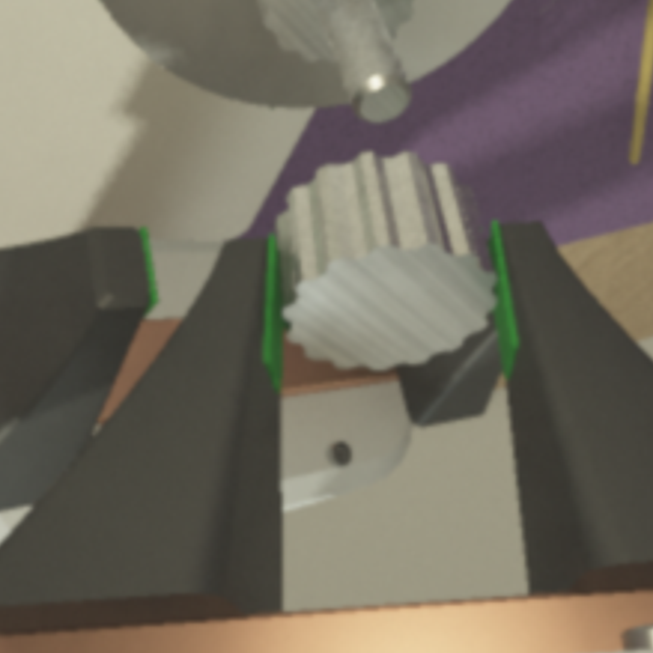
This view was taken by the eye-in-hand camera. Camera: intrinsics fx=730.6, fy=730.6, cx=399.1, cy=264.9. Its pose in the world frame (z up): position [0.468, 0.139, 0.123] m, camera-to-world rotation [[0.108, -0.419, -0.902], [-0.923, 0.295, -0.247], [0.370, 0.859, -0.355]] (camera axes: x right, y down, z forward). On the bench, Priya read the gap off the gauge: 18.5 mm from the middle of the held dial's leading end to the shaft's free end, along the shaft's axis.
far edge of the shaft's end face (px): (389, 119)
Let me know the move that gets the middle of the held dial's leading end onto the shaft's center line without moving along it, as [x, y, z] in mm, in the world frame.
[3.0, -6.0, 0.2]
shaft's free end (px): (383, 103)
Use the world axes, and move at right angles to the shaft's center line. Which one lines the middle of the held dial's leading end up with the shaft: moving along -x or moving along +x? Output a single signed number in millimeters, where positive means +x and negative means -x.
3.0
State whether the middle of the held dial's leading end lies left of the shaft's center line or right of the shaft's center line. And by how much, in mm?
left, 6.6 mm
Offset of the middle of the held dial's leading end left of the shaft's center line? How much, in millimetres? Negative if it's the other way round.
6.6
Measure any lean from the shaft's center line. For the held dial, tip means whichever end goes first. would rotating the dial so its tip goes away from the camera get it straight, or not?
no
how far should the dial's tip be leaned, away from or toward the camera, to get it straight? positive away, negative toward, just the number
-6°
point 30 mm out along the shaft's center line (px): (450, 274)
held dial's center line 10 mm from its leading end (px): (388, 286)
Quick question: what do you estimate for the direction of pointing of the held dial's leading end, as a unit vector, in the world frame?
[-0.23, -0.24, -0.94]
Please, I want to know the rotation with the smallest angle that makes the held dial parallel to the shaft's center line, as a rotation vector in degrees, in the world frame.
[8, -4, -1]
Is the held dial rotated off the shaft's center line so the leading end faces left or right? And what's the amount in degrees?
right, 6°
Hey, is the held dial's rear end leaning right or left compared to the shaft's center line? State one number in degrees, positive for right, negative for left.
-6
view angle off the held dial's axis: 50°
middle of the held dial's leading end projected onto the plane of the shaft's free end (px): (342, 125)
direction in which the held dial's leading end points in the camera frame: [-0.16, -0.78, 0.60]
